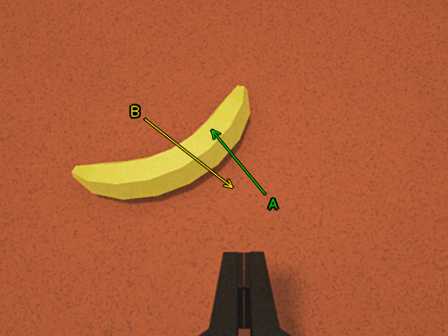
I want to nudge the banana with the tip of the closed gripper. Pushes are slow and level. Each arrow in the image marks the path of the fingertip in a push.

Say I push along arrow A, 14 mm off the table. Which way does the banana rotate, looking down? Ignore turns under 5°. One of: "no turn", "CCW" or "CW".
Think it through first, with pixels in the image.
The push goes from [265, 194] to [212, 130].
In the image, it goes mostly up.
The center of mass is at [175, 156].
The push's line passes right of the center of mass.
Pushing up, right of the center of mass, turns it counterclockwise.
Answer: CCW
